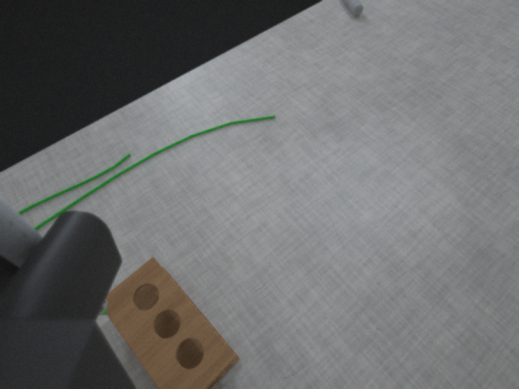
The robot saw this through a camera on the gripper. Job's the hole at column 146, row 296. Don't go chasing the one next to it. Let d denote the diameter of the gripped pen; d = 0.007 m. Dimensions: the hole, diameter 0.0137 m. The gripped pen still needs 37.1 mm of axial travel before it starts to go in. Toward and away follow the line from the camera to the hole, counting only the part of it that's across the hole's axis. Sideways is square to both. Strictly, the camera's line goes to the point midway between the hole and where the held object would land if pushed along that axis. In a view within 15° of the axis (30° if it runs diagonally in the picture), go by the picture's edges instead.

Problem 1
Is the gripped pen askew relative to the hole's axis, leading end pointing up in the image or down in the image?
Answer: down
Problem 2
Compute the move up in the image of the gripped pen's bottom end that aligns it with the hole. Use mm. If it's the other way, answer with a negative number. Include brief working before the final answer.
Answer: Leading end at (106, 314), hole at (146, 296)
Gap along the axis ≈ 37.1 mm
Pushed straight in, it lands at (138, 325)
Its miss has a component of 29.3 px down in the image
Scale that way ≈ 2.17 px/mm
Offset = 29.3 / 2.17 = 13.5 mm
Answer: +13.5
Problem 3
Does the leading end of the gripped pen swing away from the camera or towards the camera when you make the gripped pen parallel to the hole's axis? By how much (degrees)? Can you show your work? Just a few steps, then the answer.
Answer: If it were straight, the gripped pen would be seen about 26° from end-on
It's seen about 17° from end-on
Its tail end leans 26 - 17 = 9° towards the camera, so its leading end points away from the camera
Answer: towards, 9 deg
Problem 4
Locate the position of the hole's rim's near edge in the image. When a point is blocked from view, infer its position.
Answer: (157, 301)
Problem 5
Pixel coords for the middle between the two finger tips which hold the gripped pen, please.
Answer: (48, 238)
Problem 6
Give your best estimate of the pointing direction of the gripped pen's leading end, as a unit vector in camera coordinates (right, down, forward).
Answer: [-0.18, 0.50, 0.85]
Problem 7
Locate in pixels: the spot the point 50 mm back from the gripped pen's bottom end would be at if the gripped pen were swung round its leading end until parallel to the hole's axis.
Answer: (24, 285)
